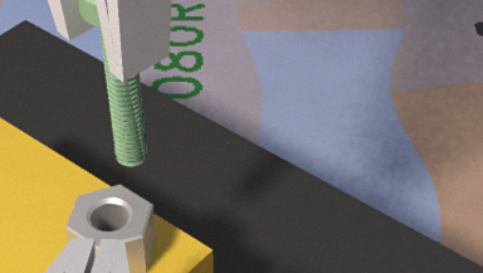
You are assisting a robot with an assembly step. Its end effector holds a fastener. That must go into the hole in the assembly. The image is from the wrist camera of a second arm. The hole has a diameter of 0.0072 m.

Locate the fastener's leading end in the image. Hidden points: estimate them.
[131, 156]
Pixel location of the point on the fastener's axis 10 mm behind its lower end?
[127, 116]
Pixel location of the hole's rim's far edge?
[108, 200]
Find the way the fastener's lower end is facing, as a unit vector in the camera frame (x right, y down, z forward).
[0.02, 0.71, 0.71]
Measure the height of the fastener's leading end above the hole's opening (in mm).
7
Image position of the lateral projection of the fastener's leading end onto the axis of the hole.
[106, 187]
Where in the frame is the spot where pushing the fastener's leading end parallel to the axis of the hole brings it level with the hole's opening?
[134, 183]
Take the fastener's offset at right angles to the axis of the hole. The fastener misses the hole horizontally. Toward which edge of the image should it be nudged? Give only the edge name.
left
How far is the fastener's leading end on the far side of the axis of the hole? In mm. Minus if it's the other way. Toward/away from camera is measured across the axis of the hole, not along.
7
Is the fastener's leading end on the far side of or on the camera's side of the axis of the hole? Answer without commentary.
Far side
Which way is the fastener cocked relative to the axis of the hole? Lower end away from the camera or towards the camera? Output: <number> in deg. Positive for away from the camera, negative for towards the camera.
3
